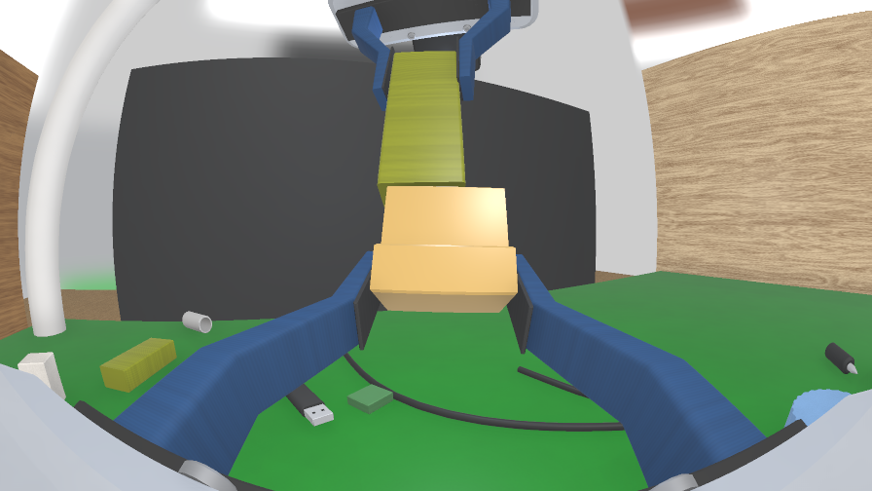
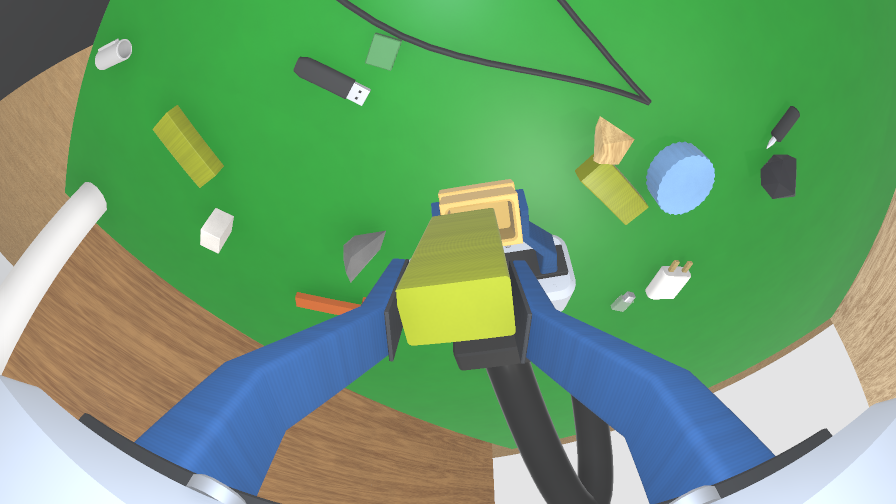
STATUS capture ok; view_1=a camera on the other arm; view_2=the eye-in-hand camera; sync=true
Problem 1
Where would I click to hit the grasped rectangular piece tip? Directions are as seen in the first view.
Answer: (422, 195)
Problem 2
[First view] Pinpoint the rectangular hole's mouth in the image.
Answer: (445, 205)
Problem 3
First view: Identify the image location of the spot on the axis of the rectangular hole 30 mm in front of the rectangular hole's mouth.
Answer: (446, 133)
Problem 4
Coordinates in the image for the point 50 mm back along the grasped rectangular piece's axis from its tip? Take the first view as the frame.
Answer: (424, 91)
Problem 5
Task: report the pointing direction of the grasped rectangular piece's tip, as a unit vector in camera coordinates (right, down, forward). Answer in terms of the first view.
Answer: [0.00, 0.92, -0.38]
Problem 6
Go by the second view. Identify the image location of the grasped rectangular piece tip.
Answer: (465, 230)
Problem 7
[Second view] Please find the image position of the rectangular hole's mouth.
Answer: (482, 224)
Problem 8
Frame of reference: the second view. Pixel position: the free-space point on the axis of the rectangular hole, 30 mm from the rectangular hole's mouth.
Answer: (486, 248)
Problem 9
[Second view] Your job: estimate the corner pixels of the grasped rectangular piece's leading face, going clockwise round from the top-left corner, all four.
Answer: (430, 216), (494, 207), (499, 243), (437, 251)
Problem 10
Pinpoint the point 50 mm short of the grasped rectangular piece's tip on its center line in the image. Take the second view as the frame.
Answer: (459, 280)
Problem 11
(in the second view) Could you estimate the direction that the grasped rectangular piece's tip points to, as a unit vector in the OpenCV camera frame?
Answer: [0.08, -0.34, 0.94]
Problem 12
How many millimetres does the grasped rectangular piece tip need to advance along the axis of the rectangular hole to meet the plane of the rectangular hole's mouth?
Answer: 3 mm
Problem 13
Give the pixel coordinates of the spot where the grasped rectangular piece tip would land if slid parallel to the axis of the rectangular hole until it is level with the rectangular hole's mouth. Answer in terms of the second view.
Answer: (465, 228)
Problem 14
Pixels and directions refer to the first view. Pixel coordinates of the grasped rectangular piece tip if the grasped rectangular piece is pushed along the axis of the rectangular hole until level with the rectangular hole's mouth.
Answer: (421, 204)
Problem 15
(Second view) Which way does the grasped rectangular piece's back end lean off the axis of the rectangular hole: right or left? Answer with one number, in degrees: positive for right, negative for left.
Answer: -2
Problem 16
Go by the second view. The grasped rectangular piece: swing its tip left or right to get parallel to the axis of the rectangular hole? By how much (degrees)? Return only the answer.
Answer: Left, 2°
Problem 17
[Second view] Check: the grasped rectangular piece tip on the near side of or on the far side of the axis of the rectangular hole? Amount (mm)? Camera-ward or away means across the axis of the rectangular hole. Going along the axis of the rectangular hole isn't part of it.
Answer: Far side, 1 mm
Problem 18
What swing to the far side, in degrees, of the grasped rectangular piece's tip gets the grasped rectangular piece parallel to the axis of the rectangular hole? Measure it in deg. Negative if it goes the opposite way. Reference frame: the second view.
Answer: 0
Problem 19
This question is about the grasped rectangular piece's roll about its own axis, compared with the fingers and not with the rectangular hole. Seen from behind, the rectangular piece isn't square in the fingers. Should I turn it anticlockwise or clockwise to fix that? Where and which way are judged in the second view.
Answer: clockwise
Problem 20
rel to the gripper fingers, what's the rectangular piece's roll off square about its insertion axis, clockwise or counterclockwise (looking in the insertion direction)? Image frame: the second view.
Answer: counterclockwise
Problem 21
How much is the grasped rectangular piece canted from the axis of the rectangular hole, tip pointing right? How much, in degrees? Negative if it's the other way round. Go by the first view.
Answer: +2
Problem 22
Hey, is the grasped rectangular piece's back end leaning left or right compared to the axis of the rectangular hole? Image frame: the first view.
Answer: Left
